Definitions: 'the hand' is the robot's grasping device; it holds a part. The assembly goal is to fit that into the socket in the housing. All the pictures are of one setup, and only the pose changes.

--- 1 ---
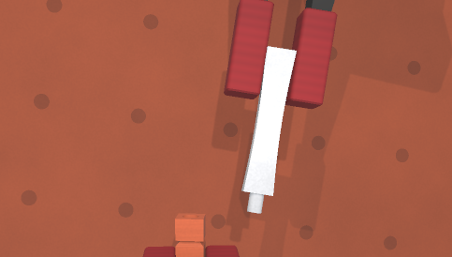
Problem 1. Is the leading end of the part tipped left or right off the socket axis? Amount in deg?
9° left

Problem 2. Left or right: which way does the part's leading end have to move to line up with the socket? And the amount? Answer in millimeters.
20.9 mm left

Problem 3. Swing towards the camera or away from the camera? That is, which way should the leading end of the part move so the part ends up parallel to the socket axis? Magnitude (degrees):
8° away
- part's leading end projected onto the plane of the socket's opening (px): [253, 216]

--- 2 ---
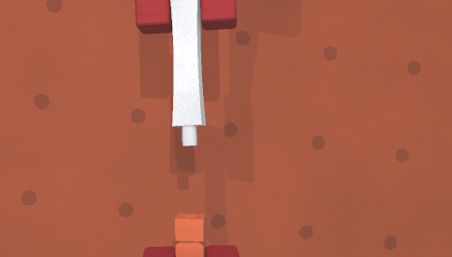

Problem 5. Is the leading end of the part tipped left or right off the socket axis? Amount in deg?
1° right

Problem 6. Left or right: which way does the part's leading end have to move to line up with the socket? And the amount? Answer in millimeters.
0.1 mm right

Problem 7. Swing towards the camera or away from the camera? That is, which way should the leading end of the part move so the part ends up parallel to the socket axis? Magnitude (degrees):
5° away

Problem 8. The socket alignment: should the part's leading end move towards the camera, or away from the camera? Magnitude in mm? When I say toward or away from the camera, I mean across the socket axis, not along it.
1.5 mm away
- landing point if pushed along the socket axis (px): [190, 217]

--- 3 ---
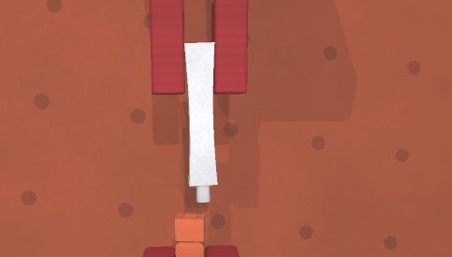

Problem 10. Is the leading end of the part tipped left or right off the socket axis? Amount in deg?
1° right

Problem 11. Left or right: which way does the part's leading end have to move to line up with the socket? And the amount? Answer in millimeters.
4.4 mm left

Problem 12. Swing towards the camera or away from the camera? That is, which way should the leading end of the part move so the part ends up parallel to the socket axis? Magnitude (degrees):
5° towards

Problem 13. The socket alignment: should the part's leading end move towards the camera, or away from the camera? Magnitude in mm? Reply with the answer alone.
10.2 mm towards
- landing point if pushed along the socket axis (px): [203, 209]

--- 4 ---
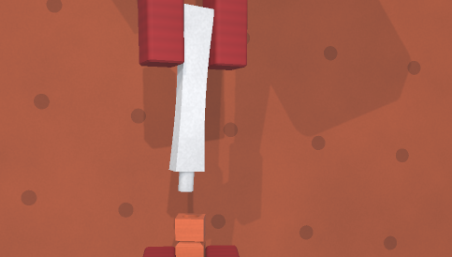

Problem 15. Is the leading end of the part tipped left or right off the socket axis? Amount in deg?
4° left

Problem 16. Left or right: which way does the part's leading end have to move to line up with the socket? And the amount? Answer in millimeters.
1.5 mm right

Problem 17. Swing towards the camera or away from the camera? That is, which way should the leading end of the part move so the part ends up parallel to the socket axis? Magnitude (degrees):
0°

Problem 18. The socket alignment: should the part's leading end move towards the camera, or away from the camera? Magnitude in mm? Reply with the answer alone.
8.8 mm away
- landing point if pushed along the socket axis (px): [186, 222]

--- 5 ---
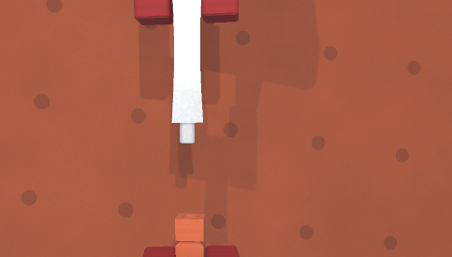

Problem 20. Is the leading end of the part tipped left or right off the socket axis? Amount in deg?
0°

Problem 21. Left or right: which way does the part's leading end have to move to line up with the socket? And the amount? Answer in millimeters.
0.8 mm right

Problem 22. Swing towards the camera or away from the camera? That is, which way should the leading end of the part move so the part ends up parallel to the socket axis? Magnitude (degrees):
0°

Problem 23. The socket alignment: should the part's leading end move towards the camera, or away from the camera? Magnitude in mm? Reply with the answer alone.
1.7 mm away
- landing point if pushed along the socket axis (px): [188, 217]

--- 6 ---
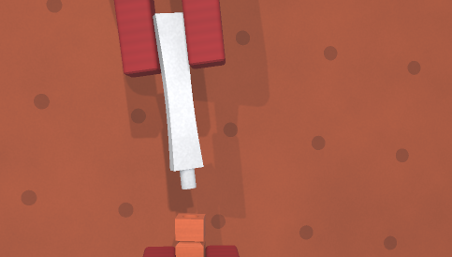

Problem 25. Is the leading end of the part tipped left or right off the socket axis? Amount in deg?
6° right

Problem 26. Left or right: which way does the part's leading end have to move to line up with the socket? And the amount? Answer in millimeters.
0.4 mm right

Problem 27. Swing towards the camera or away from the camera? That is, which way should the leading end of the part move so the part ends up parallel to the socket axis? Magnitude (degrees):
1° away

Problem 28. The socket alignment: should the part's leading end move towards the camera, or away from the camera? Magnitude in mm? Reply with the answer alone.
3.5 mm away
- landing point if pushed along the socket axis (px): [189, 218]

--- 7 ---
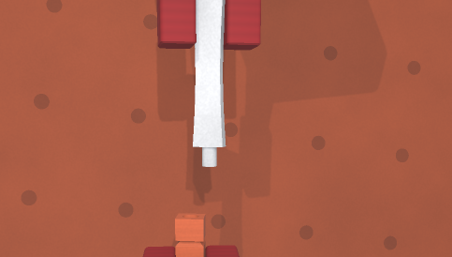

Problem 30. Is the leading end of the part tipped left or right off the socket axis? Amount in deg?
0°

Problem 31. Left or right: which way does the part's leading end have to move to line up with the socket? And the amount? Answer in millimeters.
6.3 mm left

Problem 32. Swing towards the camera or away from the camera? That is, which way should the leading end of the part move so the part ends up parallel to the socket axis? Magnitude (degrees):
0°

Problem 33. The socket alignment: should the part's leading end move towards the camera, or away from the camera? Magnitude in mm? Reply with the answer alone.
0.8 mm away
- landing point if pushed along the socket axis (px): [209, 216]

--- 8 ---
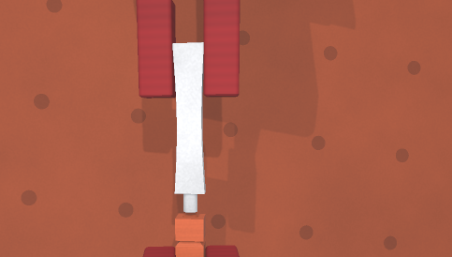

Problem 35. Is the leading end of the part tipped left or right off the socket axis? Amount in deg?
0°

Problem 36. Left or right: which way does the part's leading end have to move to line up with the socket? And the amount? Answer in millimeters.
0.0 mm

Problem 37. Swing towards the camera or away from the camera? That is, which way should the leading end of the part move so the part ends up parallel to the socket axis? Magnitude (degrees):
0°

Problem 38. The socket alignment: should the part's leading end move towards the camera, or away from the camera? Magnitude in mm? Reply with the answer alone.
0.0 mm
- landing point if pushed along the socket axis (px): [190, 216]
